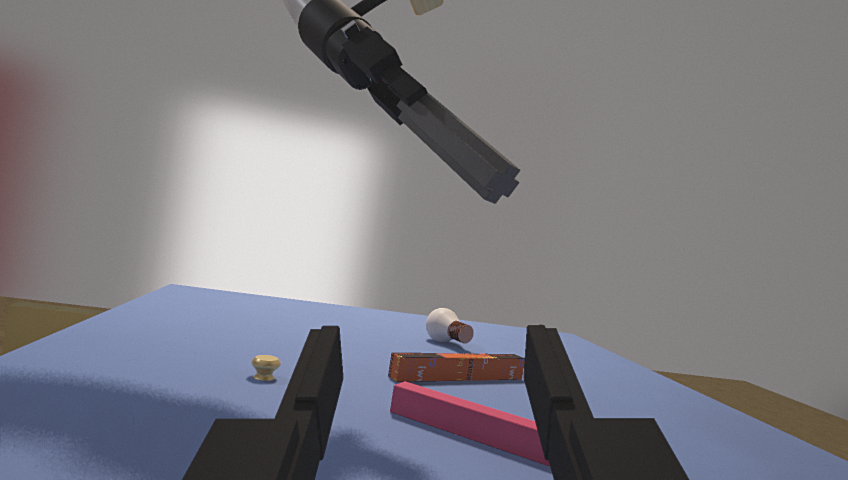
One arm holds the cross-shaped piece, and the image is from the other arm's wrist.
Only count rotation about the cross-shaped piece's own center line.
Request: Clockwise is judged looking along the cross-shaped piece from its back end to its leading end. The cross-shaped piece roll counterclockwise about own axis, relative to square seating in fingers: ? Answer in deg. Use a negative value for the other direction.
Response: -27
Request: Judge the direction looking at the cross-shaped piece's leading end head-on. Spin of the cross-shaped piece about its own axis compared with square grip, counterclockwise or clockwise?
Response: counterclockwise
